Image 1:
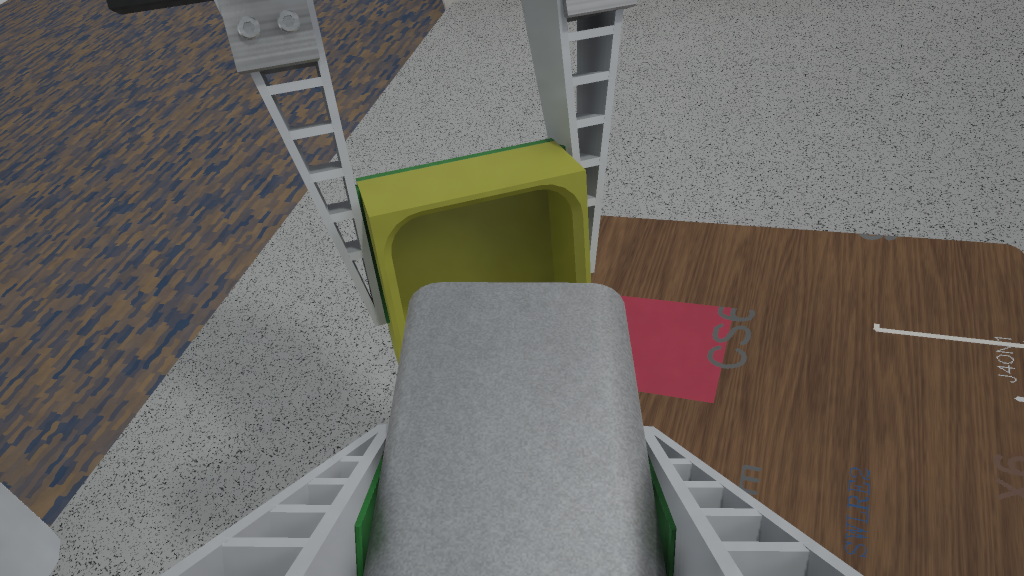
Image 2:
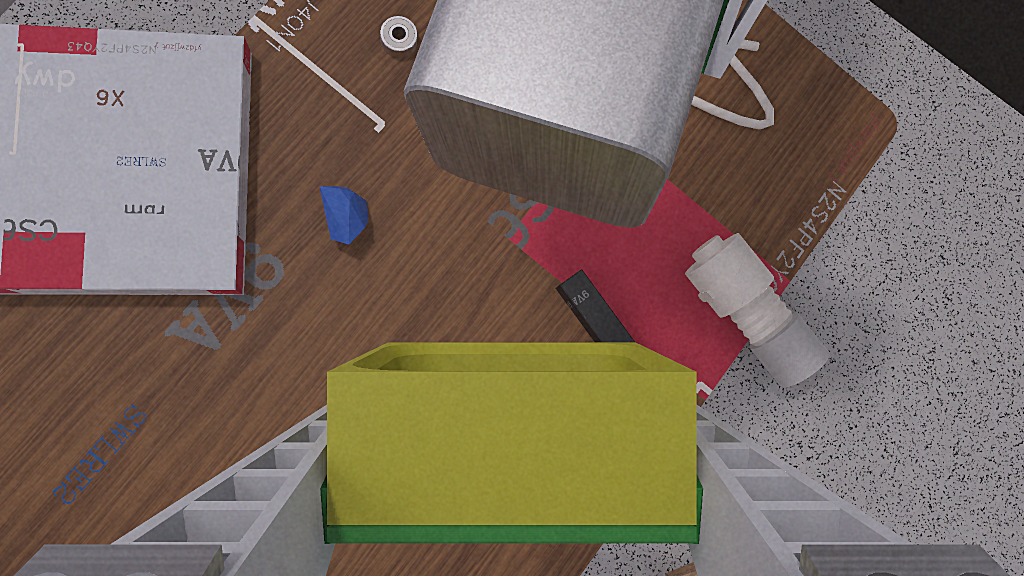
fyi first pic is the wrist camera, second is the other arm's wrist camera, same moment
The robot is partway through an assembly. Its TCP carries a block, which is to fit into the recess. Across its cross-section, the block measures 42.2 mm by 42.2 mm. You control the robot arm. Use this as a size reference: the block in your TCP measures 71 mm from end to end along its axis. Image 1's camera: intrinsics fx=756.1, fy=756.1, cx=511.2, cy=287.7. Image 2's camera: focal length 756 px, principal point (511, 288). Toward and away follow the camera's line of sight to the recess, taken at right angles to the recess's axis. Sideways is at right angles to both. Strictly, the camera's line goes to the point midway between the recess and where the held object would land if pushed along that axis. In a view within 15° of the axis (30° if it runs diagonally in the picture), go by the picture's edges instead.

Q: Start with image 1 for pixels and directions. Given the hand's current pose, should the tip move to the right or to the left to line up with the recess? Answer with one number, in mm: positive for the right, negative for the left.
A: 3.0
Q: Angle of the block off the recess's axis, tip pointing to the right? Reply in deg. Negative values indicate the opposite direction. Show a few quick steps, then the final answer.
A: Tip at (516, 358)
30 mm back along its center line: (515, 480)
If it were straight, that would be at (567, 454)
The difference has a component of 59.3 px to the left
At about 5.69 px/mm, that's 59.3 / 5.69 = 10.4 mm
Its back end leans asin(10.4 / 30) = 20° that way, so its tip points to the right
So: 20
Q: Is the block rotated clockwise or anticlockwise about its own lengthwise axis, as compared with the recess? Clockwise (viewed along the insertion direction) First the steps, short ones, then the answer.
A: Across its tip, its midline runs from (417, 357) to (615, 359)
Matched to the recess, that would run from (417, 362) to (616, 353)
So it's rolled about 4° clockwise
So: Clockwise
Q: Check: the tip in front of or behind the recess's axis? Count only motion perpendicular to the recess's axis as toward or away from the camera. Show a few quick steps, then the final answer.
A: Image 1: tip at (516, 358), recess at (492, 288)
Image 2: tip at (534, 167), recess at (511, 354)
Let g be the gap along the axis, d the offset away from image 1's camera, and s the offset to the right in image 1
s ≈ -3.0 mm
In image 1 it looks 15.0 mm out along the axis: 0.56 g + 0.83 d + 0.01 s = 15.0
In image 2 it looks 31.5 mm out along the axis: 1.0 g + 0.09 d - 0.03 s = 31.5
Solving: g = 31.7 mm, d = -3.3 mm
So: In front
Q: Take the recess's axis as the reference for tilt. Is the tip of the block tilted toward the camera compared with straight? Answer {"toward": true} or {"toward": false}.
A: {"toward": true}
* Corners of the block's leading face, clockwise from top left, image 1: (408, 282), (625, 283), (607, 422), (424, 421)
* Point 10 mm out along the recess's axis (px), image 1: (504, 309)
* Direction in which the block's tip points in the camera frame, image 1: [0.01, -0.65, 0.76]
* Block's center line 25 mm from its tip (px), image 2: (579, 36)
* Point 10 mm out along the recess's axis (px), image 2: (511, 296)
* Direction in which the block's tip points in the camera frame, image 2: [-0.32, 0.94, -0.14]
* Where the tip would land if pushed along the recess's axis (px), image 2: (534, 355)
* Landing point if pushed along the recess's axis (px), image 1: (476, 284)
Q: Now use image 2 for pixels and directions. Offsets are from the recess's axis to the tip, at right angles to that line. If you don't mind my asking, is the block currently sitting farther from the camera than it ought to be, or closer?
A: closer
